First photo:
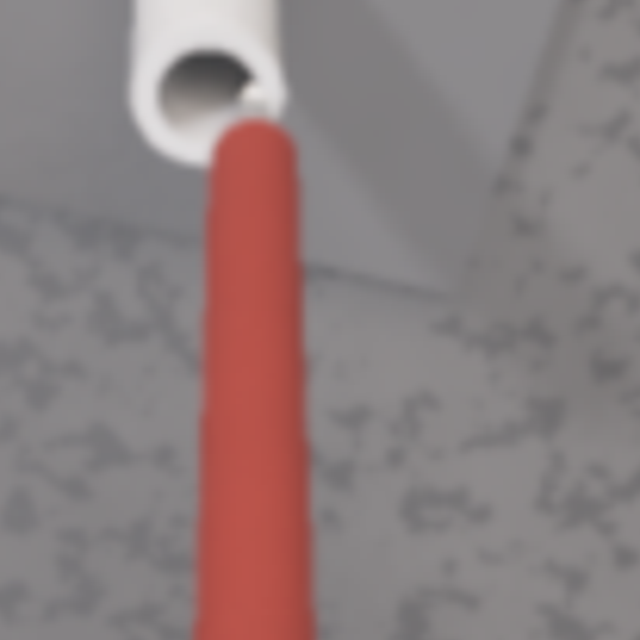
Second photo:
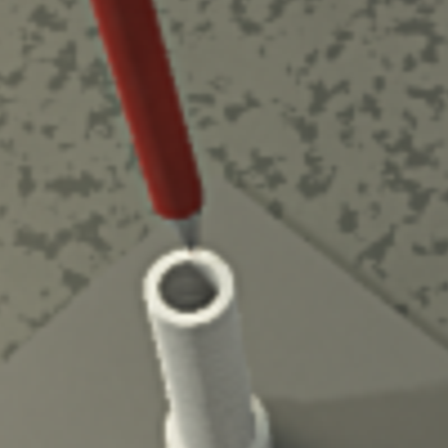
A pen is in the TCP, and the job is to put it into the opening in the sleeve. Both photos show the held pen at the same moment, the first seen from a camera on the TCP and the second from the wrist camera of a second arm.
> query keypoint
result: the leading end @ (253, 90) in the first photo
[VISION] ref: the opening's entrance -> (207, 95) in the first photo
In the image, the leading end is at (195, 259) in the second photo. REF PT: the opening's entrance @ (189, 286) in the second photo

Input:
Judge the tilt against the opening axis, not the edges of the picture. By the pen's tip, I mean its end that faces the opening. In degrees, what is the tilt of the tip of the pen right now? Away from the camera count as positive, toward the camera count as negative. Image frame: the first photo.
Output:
+3°
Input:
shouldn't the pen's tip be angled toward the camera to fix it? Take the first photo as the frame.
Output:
yes
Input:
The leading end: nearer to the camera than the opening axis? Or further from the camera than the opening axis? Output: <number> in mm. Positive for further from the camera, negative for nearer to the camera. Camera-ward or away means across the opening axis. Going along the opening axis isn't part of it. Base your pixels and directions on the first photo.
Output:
-1
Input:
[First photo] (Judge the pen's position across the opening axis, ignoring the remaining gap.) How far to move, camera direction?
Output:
1 mm away from the camera.
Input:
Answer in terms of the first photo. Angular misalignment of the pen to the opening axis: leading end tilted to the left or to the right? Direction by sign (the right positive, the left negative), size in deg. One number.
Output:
1
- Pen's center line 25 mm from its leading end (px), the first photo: (253, 213)
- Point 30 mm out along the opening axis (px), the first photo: (211, 265)
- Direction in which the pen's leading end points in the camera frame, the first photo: [0.01, -0.61, 0.80]
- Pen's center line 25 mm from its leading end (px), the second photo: (165, 153)
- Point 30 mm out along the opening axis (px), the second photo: (164, 161)
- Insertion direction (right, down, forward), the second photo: [0.02, 0.39, 0.92]
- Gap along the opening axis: 1 mm
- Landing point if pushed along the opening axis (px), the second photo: (196, 263)
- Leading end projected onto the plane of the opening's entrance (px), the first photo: (253, 84)
